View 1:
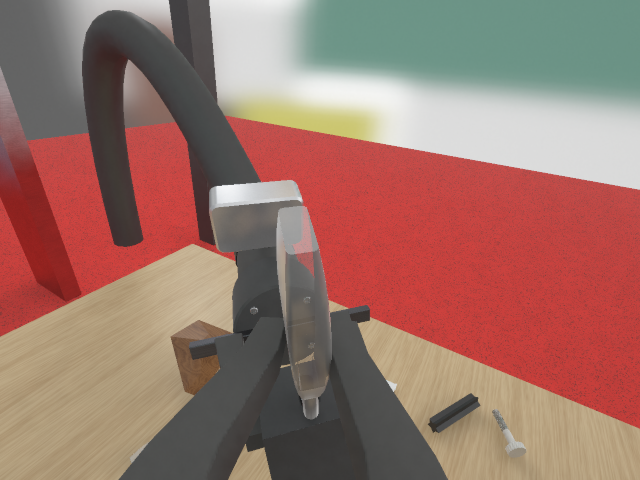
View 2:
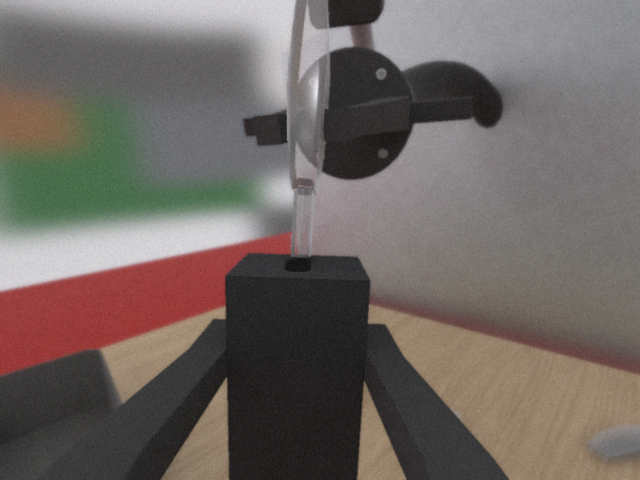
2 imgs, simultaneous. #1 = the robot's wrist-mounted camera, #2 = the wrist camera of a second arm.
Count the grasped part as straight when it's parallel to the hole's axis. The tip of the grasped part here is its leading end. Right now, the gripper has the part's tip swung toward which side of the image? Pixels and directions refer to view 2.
Left

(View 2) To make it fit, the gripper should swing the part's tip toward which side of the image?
Right

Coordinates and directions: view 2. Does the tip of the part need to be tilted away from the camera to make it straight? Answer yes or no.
yes

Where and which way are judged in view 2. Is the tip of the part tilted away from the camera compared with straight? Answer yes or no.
no

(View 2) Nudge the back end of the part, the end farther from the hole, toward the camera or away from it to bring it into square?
Toward the camera

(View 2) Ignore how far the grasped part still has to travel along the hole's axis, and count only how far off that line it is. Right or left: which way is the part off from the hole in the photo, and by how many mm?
Right, 1 mm

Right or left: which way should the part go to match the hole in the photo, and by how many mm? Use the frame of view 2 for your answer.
Left, 1 mm

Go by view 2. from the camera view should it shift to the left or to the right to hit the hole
to the left

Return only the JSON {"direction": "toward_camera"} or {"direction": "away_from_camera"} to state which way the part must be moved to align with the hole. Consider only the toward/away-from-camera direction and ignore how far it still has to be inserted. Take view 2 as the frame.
{"direction": "toward_camera"}

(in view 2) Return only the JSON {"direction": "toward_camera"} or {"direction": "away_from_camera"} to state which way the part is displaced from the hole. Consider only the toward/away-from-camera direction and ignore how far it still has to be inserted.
{"direction": "away_from_camera"}

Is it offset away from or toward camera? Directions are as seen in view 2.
Away
